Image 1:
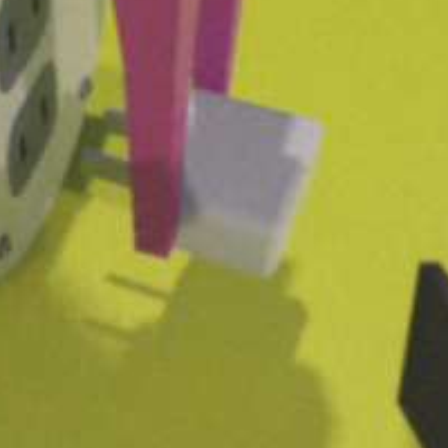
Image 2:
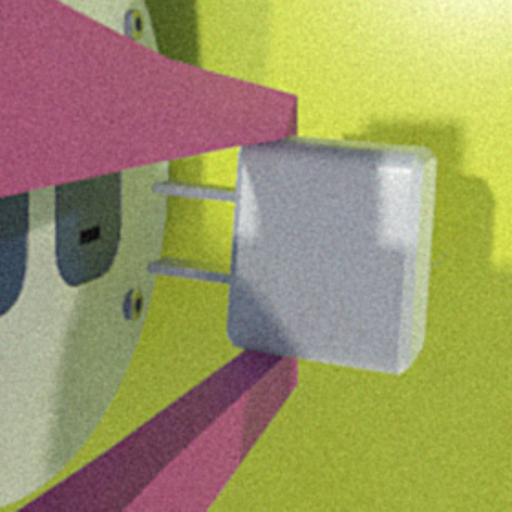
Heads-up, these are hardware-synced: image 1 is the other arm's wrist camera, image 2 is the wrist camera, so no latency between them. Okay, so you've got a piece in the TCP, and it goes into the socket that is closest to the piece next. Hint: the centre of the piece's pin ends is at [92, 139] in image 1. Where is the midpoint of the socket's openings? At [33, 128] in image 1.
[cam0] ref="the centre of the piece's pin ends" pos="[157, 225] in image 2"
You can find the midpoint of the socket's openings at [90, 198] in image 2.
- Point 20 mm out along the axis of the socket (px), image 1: [122, 149]
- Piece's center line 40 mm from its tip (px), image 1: [282, 194]
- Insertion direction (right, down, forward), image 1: [-0.93, -0.23, 0.28]
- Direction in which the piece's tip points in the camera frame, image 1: [-0.91, -0.28, 0.32]
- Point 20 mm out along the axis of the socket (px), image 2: [198, 202]
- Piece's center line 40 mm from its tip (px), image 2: [401, 255]
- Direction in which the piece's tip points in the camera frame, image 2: [-0.95, -0.07, 0.30]
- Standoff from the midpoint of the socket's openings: 14.8 mm
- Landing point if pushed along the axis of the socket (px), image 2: [76, 221]
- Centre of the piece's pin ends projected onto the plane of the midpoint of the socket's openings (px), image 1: [26, 123]

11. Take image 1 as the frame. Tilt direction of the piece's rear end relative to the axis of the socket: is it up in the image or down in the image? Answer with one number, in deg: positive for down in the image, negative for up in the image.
+3

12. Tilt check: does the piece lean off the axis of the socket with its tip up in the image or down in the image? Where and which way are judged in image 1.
Up

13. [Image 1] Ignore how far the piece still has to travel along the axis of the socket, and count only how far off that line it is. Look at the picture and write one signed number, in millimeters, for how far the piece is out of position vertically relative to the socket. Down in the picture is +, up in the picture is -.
-0.7 mm

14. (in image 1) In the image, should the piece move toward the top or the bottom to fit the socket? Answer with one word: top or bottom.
bottom

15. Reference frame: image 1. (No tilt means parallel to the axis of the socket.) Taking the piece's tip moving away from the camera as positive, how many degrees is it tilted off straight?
3°

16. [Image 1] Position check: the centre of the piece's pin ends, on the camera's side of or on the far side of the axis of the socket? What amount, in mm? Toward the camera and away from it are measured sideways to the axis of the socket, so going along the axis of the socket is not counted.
Camera's side, 5.7 mm

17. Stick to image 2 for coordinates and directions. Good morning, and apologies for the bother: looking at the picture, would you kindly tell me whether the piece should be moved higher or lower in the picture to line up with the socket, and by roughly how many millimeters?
Higher, by 3.9 mm

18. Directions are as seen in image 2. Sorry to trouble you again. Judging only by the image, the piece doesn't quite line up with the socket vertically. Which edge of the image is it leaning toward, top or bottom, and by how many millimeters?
Bottom, 3.9 mm

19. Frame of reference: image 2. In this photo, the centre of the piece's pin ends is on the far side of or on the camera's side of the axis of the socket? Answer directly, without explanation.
Camera's side

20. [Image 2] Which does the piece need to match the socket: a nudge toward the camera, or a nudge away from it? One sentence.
It needs a nudge away from the camera.
